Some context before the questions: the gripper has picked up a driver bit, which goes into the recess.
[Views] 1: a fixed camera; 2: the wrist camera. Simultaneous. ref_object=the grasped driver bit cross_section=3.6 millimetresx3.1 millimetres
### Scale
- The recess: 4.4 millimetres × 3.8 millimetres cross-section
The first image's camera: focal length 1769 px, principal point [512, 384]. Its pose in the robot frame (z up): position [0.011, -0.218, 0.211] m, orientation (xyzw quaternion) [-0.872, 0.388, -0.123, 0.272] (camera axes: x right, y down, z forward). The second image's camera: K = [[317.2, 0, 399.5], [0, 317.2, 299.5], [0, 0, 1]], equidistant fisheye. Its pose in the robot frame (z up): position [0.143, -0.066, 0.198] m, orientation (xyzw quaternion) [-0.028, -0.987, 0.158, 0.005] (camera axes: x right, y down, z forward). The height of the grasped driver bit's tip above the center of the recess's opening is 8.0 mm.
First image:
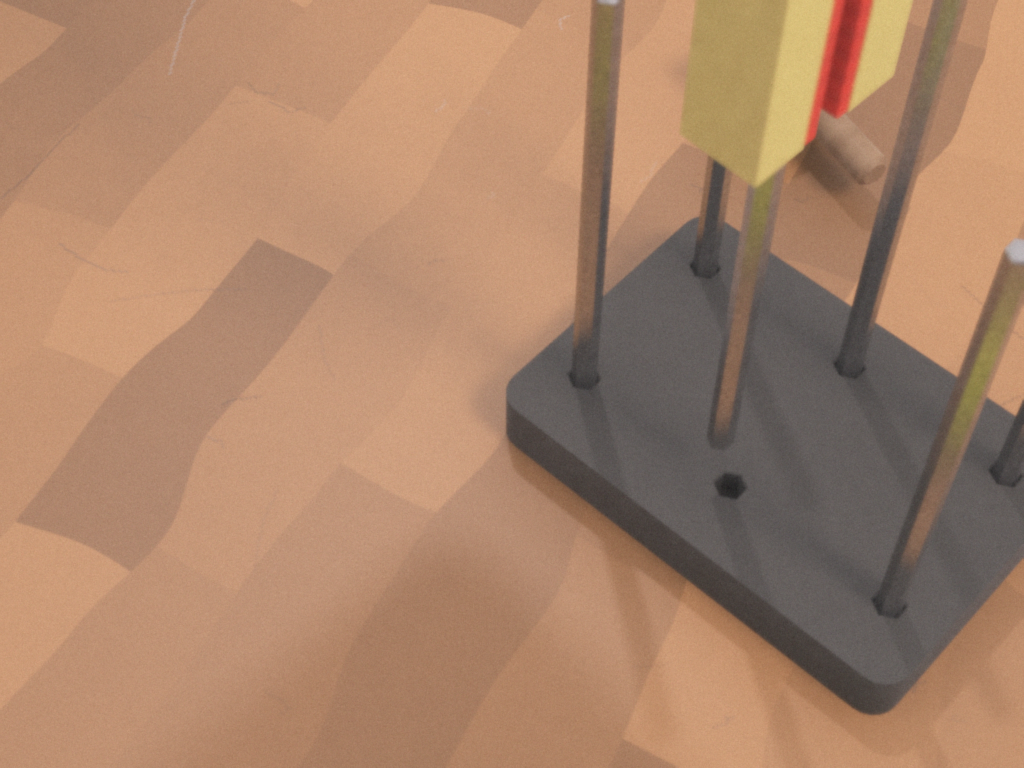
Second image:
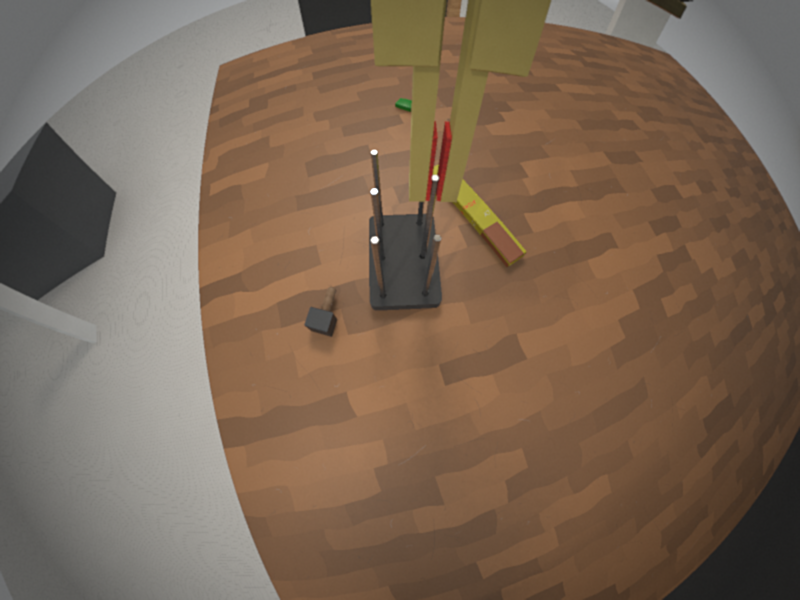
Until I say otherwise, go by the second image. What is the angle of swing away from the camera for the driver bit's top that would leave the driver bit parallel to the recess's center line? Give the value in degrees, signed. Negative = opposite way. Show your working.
Tip at [423, 254]
50 mm back along its center line: [430, 210]
If it were straight, that would be at [430, 210]
The difference has a component of 0.4 px closer to the camera
At about 1.64 px/mm, that's 0.4 / 1.64 = 0.2 mm
Its top leans asin(0.2 / 50) = 0° that way
Answer: 0
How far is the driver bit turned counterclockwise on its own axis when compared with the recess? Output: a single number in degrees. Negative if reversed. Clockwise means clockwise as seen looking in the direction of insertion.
-3
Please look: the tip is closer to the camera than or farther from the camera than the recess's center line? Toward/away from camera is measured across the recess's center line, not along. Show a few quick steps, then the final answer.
The second image: tip at [423, 254], recess at [422, 256]
The first image: tip at [720, 440], recess at [730, 485]
Let g be the gap along the axis, d the offset away from the second image's camera, and s the offset to the right in the second image
s ≈ 0.6 mm
In the second image it looks 1.1 mm out along the axis: 0.44 g + 0.9 d = 1.1
In the first image it looks 5.4 mm out along the axis: 0.53 g - 0.55 d - 0.64 s = 5.4
Solving: g = 8.1 mm, d = -2.7 mm
Answer: Closer
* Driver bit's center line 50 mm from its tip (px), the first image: [764, 186]
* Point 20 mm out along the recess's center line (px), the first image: [747, 401]
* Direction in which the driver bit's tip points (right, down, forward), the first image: [0.00, 0.57, 0.82]
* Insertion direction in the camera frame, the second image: [0.00, 0.31, 0.95]
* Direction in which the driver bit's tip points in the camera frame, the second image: [0.00, 0.31, 0.95]
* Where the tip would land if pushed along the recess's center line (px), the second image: [422, 260]
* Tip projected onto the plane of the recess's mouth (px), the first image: [714, 473]
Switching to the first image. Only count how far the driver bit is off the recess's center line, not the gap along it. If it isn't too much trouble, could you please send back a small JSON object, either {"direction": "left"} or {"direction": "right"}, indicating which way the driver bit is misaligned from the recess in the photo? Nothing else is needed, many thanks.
{"direction": "left"}
